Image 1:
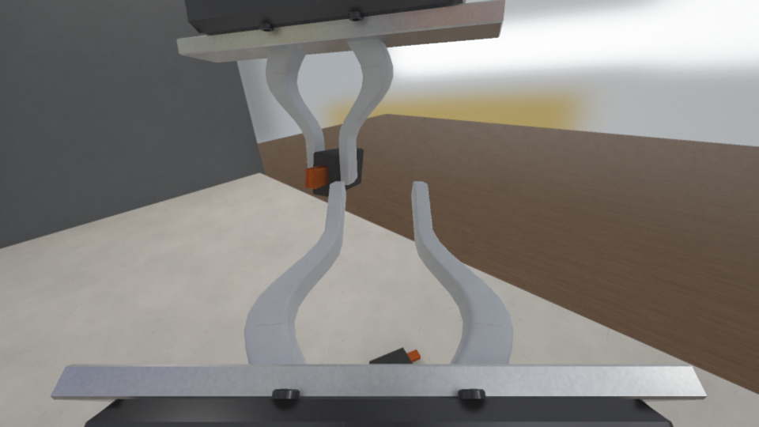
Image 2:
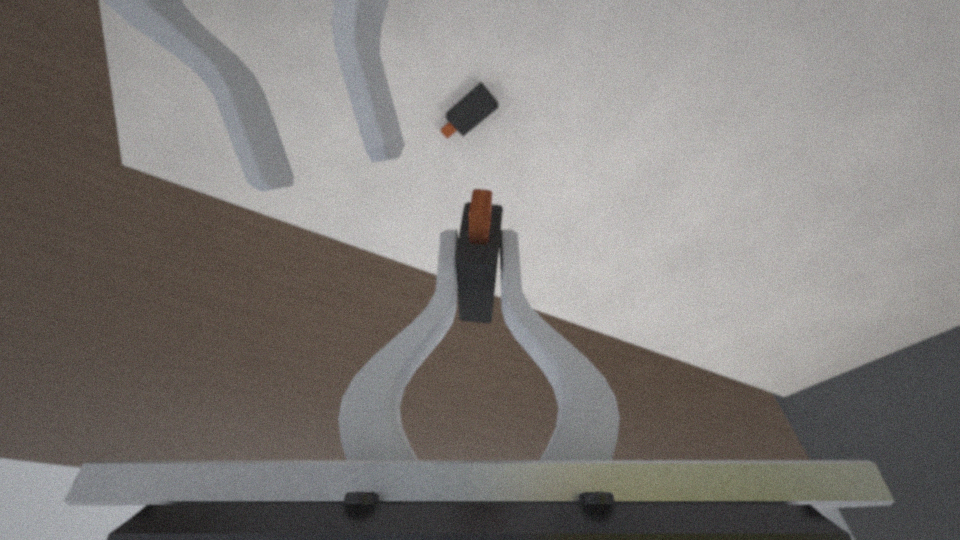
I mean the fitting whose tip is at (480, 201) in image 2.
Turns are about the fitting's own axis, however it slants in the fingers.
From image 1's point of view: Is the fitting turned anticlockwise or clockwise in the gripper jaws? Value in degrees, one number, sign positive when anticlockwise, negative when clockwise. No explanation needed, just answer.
-6
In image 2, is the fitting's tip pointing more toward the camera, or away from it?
Toward
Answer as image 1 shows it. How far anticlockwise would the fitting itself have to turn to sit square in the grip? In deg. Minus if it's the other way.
6
